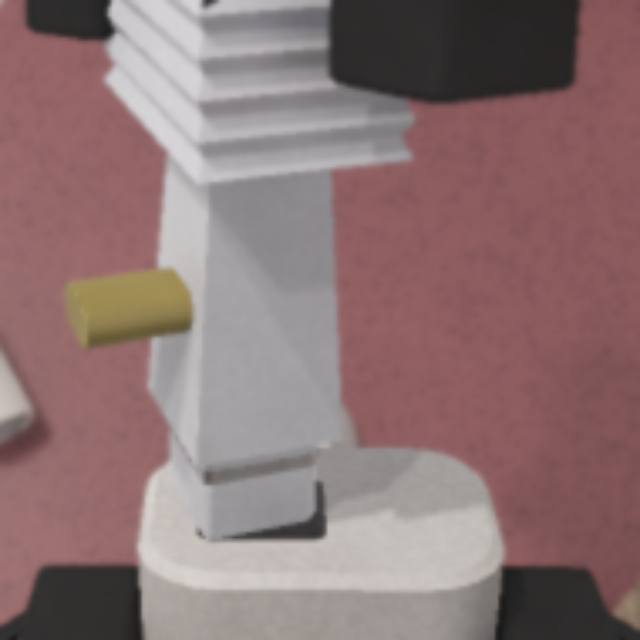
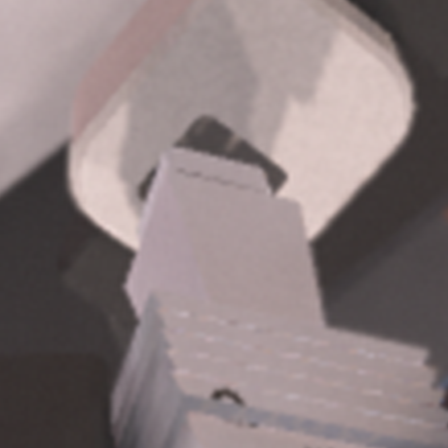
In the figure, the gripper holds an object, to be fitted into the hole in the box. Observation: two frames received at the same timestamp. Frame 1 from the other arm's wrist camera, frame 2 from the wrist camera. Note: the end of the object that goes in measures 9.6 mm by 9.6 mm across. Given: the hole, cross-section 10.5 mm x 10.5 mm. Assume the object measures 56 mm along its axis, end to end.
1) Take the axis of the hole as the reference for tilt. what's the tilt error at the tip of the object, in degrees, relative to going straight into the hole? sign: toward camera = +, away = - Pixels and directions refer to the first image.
-6°
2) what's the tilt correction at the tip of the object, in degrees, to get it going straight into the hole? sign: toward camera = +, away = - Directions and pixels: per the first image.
+6°
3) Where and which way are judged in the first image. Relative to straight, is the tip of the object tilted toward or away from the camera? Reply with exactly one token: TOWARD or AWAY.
AWAY
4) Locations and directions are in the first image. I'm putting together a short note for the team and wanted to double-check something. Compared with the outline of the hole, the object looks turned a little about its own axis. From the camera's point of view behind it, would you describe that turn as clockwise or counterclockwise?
Counterclockwise
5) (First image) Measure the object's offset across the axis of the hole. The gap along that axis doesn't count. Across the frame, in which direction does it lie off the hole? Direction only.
left
